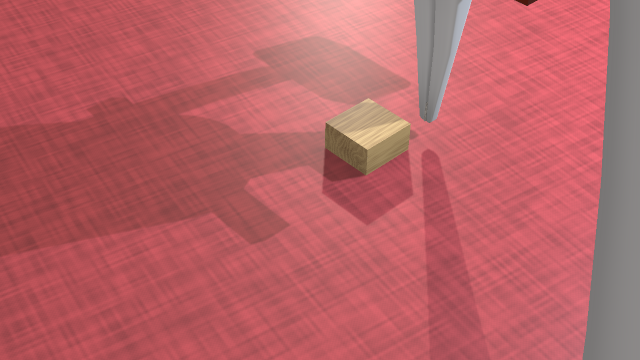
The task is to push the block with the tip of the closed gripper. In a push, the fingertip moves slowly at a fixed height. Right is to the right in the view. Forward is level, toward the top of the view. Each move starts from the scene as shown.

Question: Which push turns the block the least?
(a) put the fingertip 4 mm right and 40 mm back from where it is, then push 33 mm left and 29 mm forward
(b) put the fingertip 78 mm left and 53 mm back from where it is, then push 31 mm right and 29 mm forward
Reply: (b)

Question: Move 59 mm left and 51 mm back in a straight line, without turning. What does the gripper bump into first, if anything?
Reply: The block

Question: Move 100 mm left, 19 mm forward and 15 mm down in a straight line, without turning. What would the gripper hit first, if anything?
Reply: The block

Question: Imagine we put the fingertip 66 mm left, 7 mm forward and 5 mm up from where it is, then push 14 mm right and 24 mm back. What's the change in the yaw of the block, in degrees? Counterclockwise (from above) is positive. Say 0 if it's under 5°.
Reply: 17

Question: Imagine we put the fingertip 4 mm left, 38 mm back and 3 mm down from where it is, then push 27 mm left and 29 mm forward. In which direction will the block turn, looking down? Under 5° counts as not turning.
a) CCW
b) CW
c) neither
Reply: a

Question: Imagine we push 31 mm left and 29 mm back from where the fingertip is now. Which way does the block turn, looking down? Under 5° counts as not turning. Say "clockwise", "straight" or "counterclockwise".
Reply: clockwise

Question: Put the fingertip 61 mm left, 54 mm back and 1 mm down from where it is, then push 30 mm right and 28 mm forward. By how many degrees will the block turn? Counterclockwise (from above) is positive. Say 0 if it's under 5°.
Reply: 29

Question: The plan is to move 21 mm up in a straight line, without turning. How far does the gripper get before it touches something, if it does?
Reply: All the way
